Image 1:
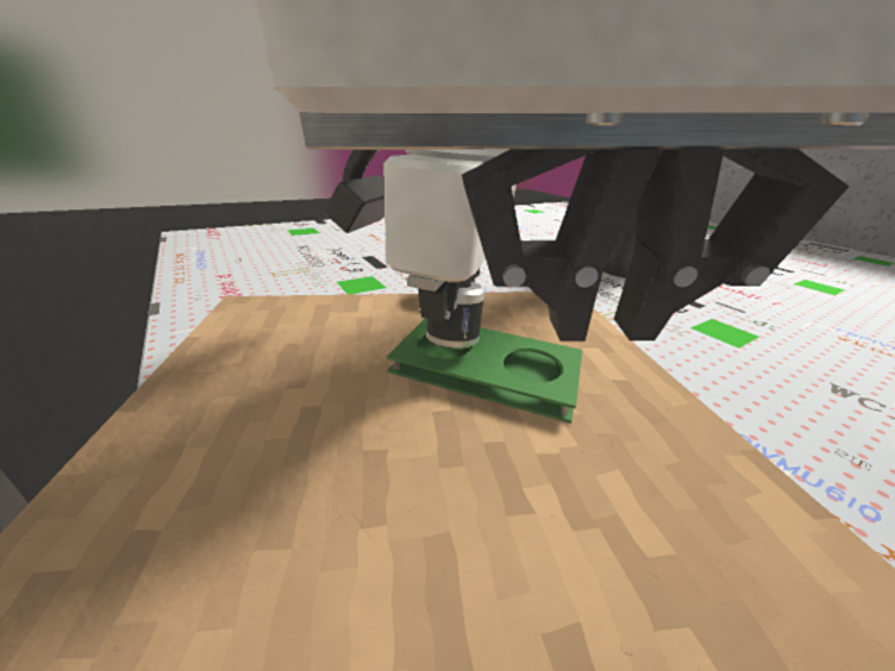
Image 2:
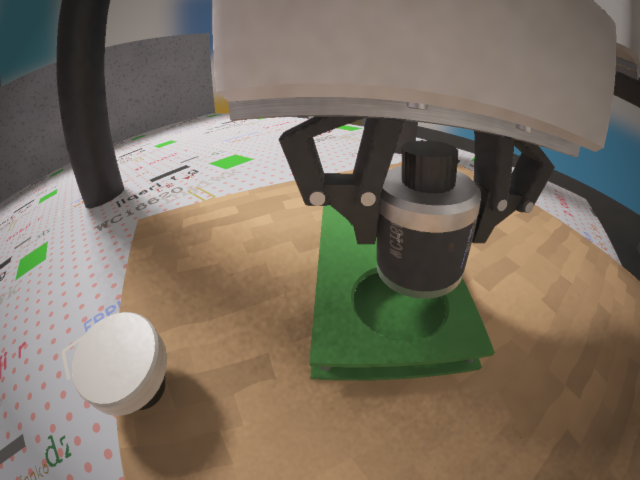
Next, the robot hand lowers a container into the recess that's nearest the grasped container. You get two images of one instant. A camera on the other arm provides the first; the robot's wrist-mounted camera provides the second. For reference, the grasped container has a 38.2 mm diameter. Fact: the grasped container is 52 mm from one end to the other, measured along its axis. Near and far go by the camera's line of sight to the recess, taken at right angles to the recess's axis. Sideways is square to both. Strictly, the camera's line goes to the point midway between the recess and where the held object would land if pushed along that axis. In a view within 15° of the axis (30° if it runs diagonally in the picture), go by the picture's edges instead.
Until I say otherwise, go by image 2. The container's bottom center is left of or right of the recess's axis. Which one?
right
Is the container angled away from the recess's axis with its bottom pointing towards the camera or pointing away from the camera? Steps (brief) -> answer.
If it were straight, the container would be seen about 52° from end-on
It's seen about 47° from end-on
Its upper end leans 52 - 47 = 5° towards the camera, so its bottom points away from the camera
So: away
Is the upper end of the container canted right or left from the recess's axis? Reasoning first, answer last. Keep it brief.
Bottom at (419,267)
50 mm back along its center line: (429,155)
If it were straight, that would be at (448,154)
The difference has a component of 17.9 px left
At about 2.94 px/mm, that's 17.9 / 2.94 = 6.1 mm
Its upper end leans asin(6.1 / 50) = 7° that way, so its bottom points right
So: left
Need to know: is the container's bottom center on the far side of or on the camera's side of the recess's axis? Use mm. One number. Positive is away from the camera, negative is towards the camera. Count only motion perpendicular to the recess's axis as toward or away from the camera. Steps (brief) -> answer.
Image 2: bottom at (419,267), recess at (401,298)
Image 1: bottom at (452,339), recess at (444,342)
Let g be the gap along the axis, d the offset away from image 2's camera, and s the offset to the right in image 2
s ≈ 3.7 mm
In image 2 it looks 14.9 mm out along the axis: 0.7 g + 0.72 d - 0.02 s = 14.9
In image 1 it looks 2.9 mm out along the axis: 0.86 g - 0.36 d - 0.36 s = 2.9
Solving: g = 9.7 mm, d = 11.4 mm
So: 11.4
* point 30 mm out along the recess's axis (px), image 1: (446,307)
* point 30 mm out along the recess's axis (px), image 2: (418,241)
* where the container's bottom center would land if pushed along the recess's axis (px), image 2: (414,283)
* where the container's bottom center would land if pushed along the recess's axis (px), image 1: (451,350)
